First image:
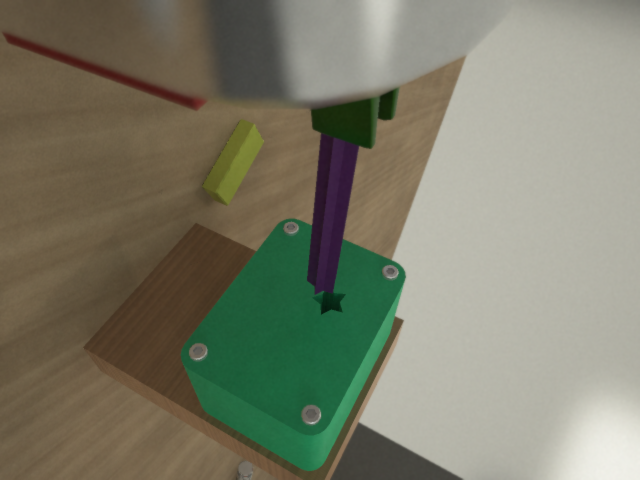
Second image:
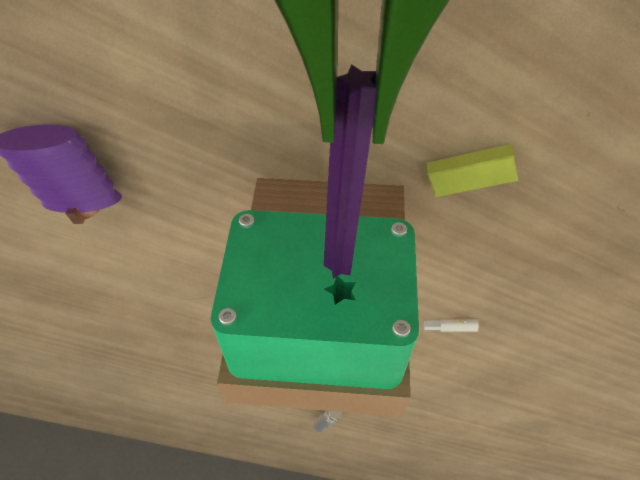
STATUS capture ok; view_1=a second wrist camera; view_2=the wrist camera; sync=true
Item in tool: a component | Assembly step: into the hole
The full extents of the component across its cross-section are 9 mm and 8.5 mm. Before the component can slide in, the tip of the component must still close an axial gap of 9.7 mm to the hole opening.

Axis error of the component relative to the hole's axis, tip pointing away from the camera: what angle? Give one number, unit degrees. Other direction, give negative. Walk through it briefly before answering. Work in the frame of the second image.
If it were straight, the component would be seen about 33° from end-on
It's seen about 30° from end-on
Its back end leans 33 - 30 = 3° closer to the camera, so its tip points farther from the camera
Answer: 3
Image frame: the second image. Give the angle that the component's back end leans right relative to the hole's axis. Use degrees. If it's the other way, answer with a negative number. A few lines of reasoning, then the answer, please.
Tip at (338, 267)
50 mm back along its center line: (349, 157)
If it were straight, that would be at (345, 150)
The difference has a component of 5.0 px right
At about 4.36 px/mm, that's 5.0 / 4.36 = 1.1 mm
Its back end leans asin(1.1 / 50) = 1° that way, so its tip points left
Answer: 1
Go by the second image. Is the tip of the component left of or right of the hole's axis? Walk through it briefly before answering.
Tip at (338, 267), hole at (341, 290)
Gap along the axis ≈ 9.7 mm
Pushed straight in, it lands at (337, 283)
Its miss has a component of 4.3 px left
Scale that way ≈ 3.09 px/mm
Offset = 4.3 / 3.09 = 1.4 mm
Answer: left
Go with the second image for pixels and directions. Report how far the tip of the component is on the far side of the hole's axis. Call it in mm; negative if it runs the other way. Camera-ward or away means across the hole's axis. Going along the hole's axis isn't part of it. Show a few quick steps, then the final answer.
The second image: tip at (338, 267), hole at (341, 290)
The first image: tip at (321, 284), hole at (329, 300)
Let g be the gap along the axis, d the offset away from the second image's camera, and s the offset to the right in the second image
s ≈ -1.4 mm
In the second image it looks 6.9 mm out along the axis: 0.5 g + 0.86 d + 0.01 s = 6.9
In the first image it looks -2.7 mm across the axis (right is positive): -0.91 d + 0.41 s = -2.7
Solving: g = 9.8 mm, d = 2.3 mm
Answer: 2.3
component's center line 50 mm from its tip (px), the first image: (338, 164)
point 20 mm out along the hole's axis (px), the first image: (332, 264)
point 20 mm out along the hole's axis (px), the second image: (343, 255)
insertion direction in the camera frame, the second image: [0.01, 0.59, 0.81]
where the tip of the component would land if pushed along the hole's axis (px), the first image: (321, 300)
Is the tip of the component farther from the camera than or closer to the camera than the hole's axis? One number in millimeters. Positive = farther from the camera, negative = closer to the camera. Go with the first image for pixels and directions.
-0.2
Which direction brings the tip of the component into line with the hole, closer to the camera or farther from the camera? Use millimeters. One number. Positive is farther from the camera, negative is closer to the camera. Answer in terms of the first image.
0.2
